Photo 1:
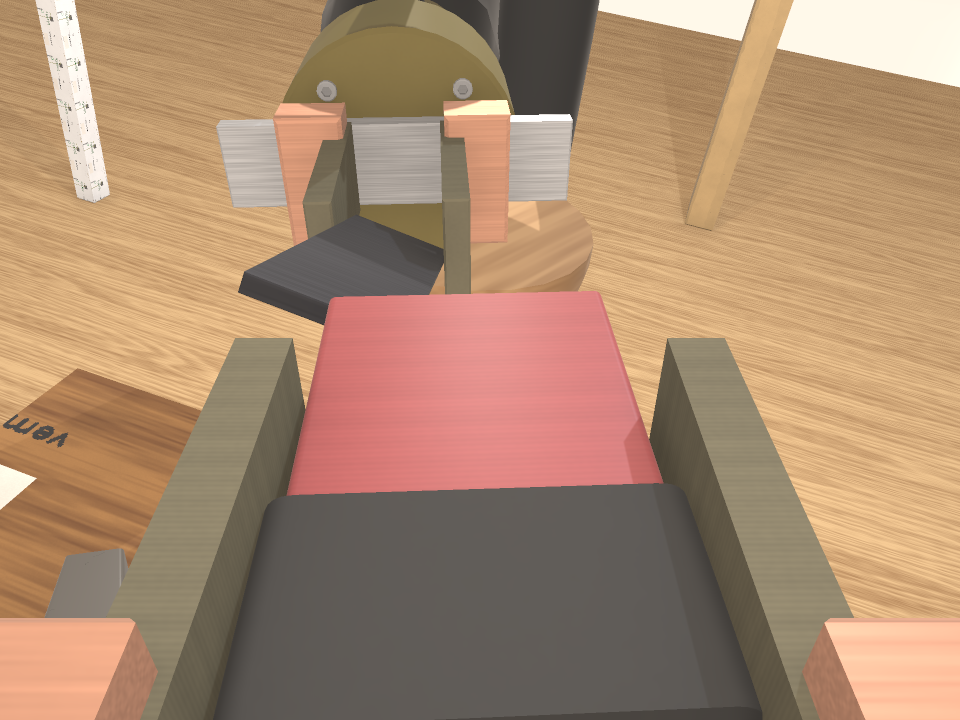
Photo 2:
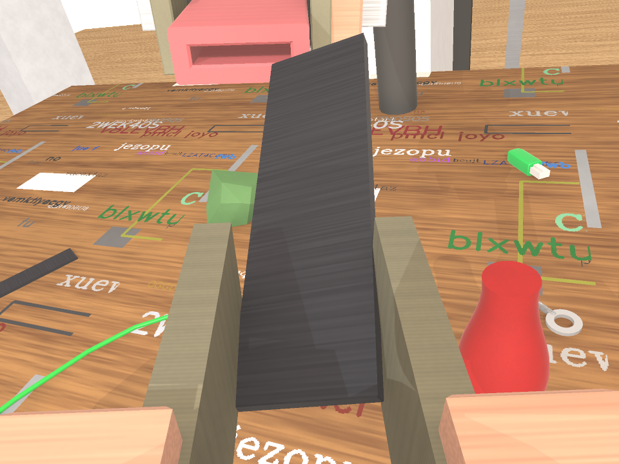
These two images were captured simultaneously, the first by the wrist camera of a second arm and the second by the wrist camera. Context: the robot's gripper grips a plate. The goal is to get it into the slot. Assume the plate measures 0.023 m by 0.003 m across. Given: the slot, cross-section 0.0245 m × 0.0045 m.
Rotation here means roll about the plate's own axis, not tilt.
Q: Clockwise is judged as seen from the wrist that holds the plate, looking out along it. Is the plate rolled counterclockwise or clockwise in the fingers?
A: Counterclockwise
